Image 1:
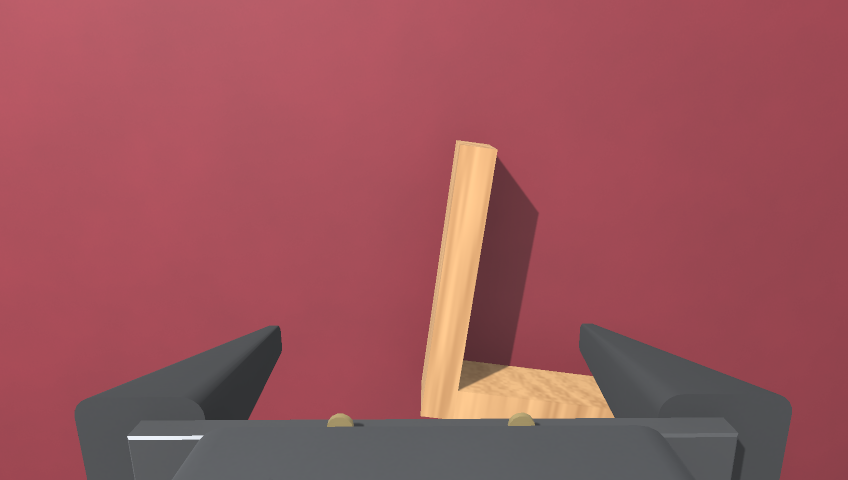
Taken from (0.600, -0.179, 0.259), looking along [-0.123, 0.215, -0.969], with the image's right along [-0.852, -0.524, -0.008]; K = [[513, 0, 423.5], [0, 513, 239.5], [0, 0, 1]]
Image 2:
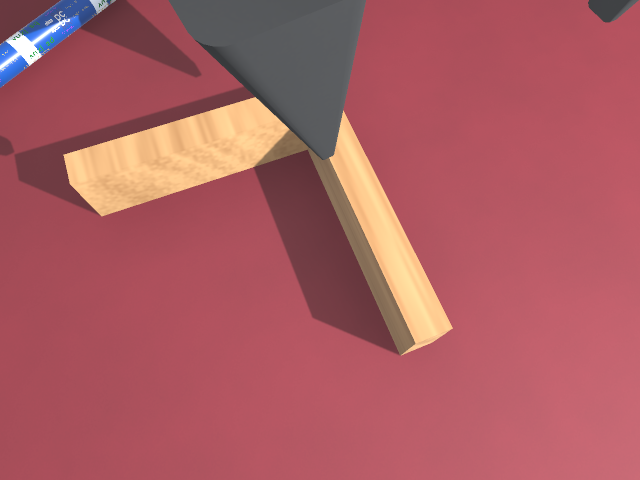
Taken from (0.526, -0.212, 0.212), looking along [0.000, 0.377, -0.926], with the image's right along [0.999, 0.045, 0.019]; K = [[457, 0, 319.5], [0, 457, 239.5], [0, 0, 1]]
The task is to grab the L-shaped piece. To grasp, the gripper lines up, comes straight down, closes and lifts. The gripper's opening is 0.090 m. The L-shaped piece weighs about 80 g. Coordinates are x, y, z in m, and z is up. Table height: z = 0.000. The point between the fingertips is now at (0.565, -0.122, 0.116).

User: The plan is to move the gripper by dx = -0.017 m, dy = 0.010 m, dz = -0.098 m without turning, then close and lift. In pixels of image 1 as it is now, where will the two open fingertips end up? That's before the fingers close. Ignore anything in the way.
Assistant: (357, 285) and (539, 284)

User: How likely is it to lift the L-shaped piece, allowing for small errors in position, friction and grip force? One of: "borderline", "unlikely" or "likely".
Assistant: likely
